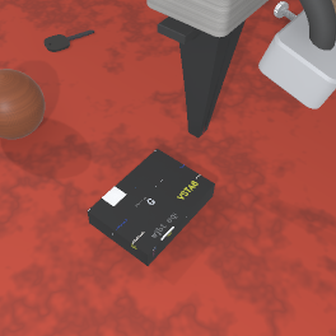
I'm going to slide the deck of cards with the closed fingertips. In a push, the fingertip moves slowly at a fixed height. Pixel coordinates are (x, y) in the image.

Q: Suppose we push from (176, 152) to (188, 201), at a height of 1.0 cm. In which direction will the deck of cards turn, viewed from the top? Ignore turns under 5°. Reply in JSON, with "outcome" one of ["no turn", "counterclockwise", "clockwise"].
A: {"outcome": "clockwise"}
